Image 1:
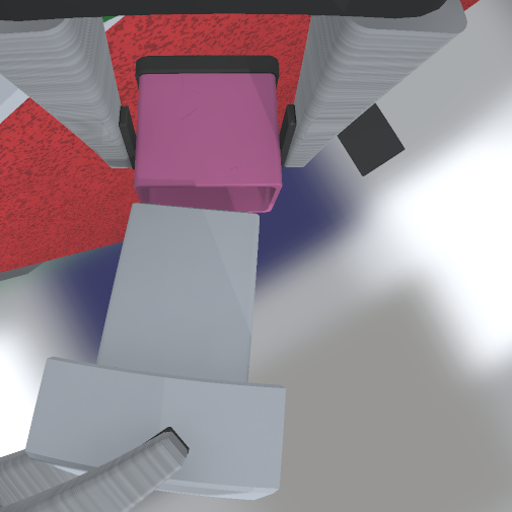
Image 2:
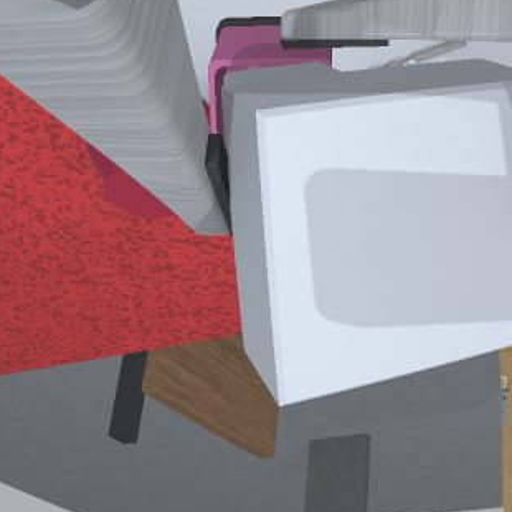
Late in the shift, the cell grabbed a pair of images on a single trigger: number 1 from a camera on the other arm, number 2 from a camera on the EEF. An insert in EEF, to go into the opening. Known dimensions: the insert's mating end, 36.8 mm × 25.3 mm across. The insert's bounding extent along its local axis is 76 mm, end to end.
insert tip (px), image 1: (196, 229)
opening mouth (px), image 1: (208, 200)
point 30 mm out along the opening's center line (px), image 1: (208, 296)
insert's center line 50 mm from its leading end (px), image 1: (173, 390)
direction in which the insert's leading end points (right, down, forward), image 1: [0.11, -0.75, 0.65]
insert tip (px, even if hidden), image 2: (276, 139)
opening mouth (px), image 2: (271, 138)
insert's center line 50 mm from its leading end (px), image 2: (355, 198)
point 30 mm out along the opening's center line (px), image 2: (267, 186)
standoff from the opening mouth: 9.6 mm
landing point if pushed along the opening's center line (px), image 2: (277, 125)
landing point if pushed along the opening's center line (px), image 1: (196, 199)
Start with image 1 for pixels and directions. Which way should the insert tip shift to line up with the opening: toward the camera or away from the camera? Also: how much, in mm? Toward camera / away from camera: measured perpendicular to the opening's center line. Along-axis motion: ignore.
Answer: away, 1.7 mm
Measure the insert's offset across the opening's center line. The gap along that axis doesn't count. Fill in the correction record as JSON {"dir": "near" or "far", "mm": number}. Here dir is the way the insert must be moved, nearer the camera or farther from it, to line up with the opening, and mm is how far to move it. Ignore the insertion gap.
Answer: {"dir": "far", "mm": 1.7}
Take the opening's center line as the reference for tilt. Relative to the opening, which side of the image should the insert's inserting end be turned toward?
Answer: Left
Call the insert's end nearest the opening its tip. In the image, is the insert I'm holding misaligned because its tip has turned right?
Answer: Yes
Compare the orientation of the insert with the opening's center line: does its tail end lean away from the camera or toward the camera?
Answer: toward
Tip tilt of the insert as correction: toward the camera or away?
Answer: As correction, the tip should be tilted 19° toward the camera.
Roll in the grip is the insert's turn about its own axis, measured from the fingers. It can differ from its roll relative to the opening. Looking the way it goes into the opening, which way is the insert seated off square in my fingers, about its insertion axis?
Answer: Counterclockwise
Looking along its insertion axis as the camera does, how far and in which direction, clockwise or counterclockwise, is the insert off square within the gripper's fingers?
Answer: It's 2° counterclockwise off square in the fingers.
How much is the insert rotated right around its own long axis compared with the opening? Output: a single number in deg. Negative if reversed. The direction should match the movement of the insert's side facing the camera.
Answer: -1
